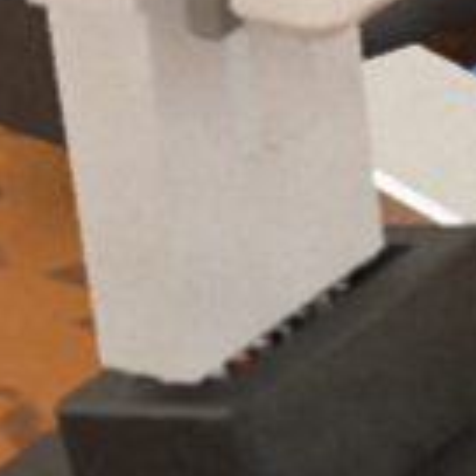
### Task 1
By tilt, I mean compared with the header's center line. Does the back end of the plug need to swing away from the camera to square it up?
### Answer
Yes

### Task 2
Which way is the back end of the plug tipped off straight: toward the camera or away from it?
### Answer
The back end is tipped toward the camera.

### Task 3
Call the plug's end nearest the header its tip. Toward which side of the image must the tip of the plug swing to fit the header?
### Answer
Right

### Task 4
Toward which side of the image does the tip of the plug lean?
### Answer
Left

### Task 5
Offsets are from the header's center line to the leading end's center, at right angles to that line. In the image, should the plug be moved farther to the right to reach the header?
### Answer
Yes

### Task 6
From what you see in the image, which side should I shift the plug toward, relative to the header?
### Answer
The right

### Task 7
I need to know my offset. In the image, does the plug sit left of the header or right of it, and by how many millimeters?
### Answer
Left of it, 2 mm

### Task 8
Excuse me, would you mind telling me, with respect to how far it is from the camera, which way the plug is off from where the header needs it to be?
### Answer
Too near the camera
